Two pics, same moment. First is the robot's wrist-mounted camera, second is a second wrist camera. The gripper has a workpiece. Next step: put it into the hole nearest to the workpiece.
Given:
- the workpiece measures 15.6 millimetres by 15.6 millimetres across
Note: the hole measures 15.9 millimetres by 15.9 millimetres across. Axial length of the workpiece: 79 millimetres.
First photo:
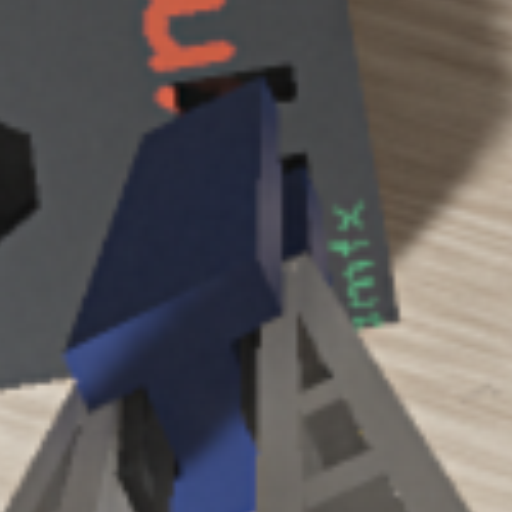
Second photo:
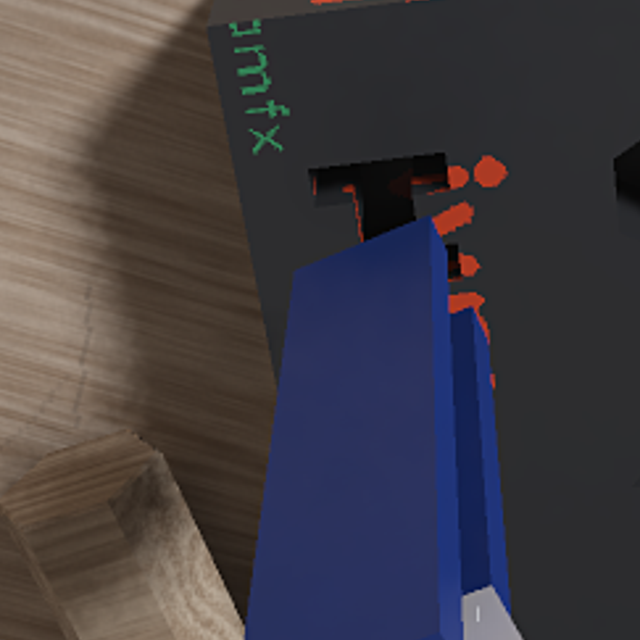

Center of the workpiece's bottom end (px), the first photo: [231, 168]
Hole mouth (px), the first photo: [241, 136]
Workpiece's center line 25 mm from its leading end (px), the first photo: [225, 222]
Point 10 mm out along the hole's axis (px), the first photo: [240, 152]
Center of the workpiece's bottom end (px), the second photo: [392, 305]
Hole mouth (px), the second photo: [386, 225]
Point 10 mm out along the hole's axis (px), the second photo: [385, 258]
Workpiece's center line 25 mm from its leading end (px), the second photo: [390, 411]
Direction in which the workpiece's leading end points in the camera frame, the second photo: [-0.04, -0.51, 0.86]
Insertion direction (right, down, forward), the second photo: [-0.04, -0.51, 0.86]
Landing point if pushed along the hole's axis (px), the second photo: [393, 229]
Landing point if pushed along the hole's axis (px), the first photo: [235, 132]

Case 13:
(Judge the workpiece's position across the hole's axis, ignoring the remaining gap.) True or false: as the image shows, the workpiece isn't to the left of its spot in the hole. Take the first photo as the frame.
False

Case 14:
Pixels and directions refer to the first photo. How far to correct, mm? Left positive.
-0.8 mm

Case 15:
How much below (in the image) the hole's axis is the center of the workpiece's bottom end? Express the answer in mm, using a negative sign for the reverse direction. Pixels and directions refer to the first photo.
-0.5

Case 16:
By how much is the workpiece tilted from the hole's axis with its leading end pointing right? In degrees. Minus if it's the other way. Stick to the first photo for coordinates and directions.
-0.2

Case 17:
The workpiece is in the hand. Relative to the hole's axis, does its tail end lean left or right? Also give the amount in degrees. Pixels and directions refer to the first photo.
0.2 degrees right

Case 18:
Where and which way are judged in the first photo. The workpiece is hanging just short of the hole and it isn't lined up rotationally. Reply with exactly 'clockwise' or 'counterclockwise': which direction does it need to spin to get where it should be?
clockwise

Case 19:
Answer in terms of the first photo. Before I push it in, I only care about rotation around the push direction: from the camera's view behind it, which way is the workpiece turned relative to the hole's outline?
Counterclockwise

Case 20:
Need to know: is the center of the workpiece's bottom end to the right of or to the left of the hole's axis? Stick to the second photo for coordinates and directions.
Right

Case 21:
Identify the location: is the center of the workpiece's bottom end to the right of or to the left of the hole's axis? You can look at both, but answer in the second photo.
Right
